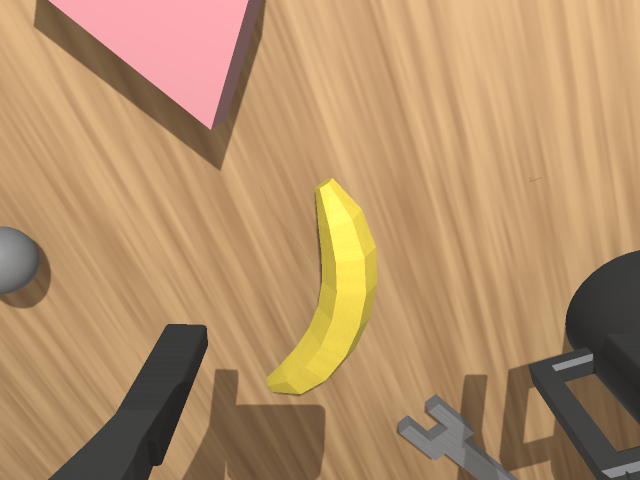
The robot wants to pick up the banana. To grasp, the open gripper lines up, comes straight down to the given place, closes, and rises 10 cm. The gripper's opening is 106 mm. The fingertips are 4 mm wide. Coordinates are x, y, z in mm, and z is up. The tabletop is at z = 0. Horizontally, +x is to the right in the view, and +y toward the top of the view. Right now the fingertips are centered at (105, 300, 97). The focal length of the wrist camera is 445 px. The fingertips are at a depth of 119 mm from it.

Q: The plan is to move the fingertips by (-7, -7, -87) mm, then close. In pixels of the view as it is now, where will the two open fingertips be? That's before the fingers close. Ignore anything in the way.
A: (238, 239) and (470, 245)

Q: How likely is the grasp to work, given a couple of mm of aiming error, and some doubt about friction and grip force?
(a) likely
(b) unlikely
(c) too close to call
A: c

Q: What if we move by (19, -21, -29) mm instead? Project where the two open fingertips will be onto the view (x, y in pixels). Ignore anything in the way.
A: (289, 338) and (594, 344)

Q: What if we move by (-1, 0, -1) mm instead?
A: (205, 334) and (597, 343)

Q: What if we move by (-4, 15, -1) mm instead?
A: (189, 284) and (599, 293)

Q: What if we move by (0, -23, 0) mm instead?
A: (215, 404) and (582, 411)

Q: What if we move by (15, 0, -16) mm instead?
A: (270, 305) and (621, 313)

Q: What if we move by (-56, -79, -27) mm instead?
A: (99, 467) and (371, 472)
